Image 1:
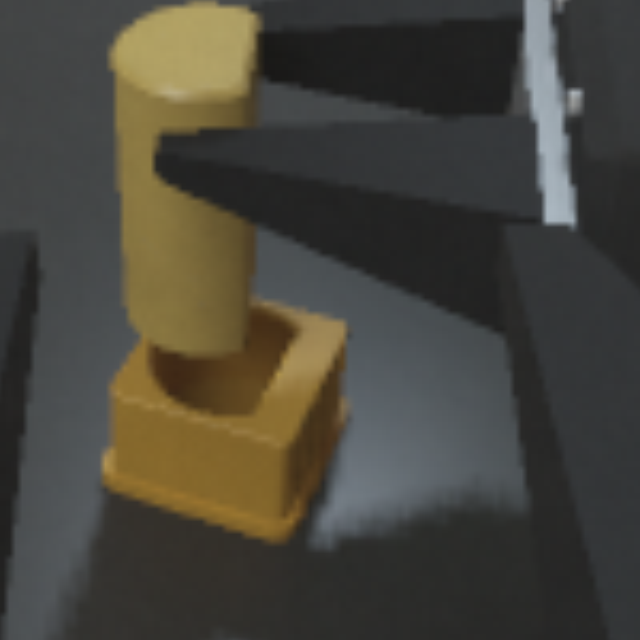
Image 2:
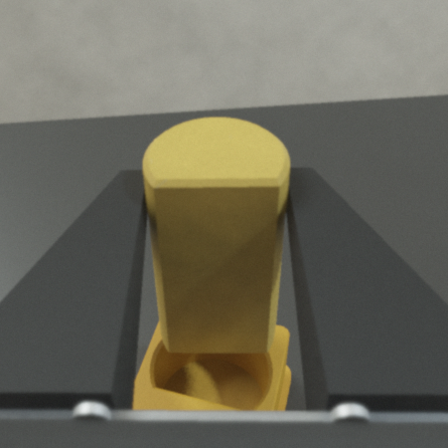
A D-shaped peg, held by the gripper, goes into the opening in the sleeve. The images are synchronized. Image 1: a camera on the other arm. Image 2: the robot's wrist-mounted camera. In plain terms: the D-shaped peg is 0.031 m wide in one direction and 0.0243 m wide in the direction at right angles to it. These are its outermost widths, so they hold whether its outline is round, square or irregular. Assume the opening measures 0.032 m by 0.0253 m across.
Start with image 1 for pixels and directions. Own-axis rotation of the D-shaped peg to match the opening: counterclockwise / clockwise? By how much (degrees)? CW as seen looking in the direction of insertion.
15° clockwise
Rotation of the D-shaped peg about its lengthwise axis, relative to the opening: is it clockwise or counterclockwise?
Counterclockwise
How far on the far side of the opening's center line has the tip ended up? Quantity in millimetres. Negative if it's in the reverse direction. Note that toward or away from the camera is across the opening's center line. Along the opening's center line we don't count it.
+2.4
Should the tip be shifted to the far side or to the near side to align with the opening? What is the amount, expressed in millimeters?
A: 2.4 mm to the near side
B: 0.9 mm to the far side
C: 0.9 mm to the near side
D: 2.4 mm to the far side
A
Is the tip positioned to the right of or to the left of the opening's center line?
Left
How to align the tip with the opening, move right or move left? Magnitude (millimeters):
5.5 mm right
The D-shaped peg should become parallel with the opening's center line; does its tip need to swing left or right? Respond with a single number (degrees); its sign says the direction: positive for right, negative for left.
-2
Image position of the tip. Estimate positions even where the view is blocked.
(205, 307)
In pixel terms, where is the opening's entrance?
(231, 356)
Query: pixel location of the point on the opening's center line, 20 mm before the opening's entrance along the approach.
(235, 279)
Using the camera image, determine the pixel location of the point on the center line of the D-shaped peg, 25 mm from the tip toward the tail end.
(204, 204)
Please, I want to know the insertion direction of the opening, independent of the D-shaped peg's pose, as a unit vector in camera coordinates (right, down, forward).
[-0.01, 0.77, 0.64]
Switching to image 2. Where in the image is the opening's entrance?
(210, 367)
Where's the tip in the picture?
(217, 327)
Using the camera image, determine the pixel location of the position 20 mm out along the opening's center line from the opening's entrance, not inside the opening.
(209, 324)
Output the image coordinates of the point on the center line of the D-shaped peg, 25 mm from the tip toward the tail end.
(216, 265)
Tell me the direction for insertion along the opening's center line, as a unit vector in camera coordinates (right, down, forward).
[0.05, 0.74, 0.67]
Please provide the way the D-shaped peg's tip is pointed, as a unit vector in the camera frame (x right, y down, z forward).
[0.04, 0.76, 0.64]
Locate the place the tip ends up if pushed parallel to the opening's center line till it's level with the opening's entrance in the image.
(217, 349)
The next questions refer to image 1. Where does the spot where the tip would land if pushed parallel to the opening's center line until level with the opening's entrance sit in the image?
(204, 347)
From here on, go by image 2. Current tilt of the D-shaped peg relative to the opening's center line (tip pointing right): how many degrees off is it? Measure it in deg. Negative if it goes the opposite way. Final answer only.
0
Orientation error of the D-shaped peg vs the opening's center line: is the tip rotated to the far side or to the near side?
Near side
